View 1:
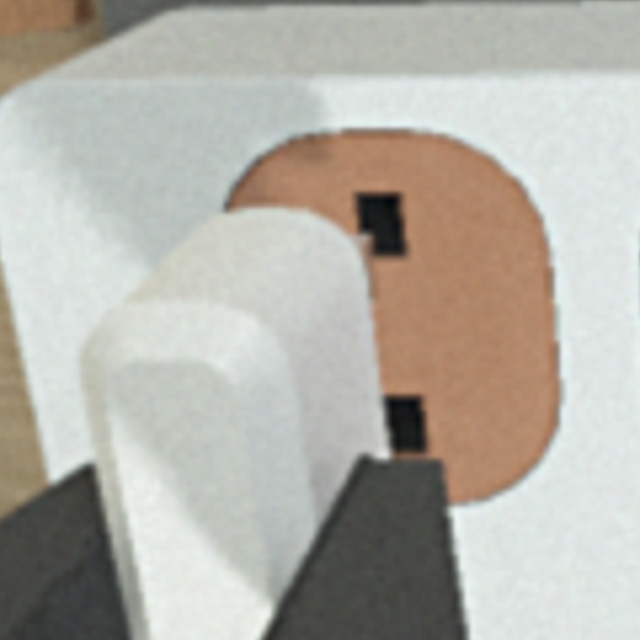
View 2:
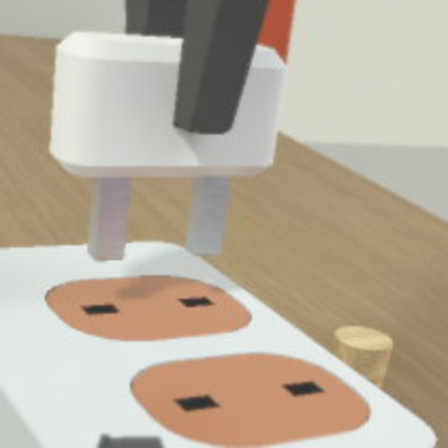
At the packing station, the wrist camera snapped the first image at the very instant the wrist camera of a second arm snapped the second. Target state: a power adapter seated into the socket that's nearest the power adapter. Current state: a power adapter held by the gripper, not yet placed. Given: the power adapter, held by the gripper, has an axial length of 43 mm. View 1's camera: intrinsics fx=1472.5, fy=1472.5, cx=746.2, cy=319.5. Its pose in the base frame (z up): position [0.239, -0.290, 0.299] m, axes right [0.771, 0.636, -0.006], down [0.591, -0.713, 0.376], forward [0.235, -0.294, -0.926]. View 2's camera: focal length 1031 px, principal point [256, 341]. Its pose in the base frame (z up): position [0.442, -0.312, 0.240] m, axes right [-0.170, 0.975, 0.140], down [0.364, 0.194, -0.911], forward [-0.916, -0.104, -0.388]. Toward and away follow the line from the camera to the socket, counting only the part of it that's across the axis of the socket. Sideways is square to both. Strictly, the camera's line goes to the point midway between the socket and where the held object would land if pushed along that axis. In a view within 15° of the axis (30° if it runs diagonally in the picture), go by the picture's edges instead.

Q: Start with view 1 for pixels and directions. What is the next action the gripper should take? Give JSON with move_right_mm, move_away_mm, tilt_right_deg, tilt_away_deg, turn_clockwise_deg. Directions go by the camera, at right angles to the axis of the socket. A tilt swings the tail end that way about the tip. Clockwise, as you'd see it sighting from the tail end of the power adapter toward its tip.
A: {"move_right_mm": 0.0, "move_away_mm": 0.0, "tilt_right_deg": 0, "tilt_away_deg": 0, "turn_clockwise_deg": 0}
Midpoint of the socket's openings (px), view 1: [393, 329]
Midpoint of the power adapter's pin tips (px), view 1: [366, 373]
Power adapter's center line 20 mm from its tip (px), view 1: [306, 473]
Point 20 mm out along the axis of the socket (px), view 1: [342, 414]
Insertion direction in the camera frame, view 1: [0.01, -0.38, 0.93]
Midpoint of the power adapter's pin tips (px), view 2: [155, 255]
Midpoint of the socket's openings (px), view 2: [149, 305]
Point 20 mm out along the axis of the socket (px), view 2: [159, 213]
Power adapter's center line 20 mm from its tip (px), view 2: [165, 159]
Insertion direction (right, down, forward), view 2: [-0.14, 0.91, 0.39]
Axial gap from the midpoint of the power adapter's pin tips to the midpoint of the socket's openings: 11 mm
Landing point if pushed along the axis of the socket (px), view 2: [149, 305]
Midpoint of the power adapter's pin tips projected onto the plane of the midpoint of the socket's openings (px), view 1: [393, 328]
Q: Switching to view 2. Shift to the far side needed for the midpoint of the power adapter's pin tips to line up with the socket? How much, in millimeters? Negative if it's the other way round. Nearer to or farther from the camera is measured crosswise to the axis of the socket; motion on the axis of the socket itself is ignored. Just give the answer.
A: 0
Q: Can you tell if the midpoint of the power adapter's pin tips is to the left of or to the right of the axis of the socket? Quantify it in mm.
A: 0 mm
